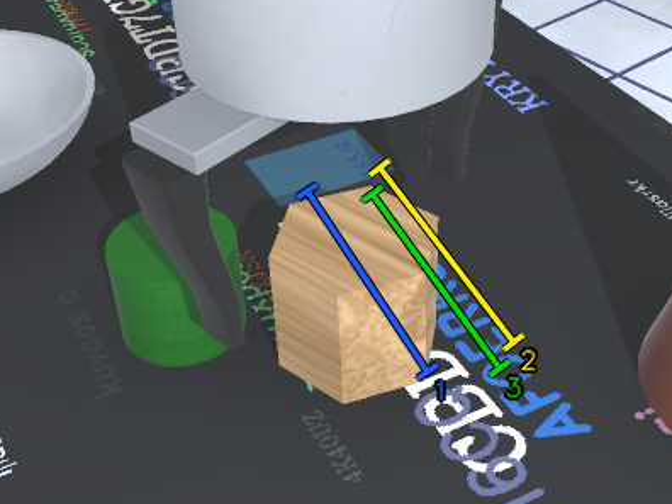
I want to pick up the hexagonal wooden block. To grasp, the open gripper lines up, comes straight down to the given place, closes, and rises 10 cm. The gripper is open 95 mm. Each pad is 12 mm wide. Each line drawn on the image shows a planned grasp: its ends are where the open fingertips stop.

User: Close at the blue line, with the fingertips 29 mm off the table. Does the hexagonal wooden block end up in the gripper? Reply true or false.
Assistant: true
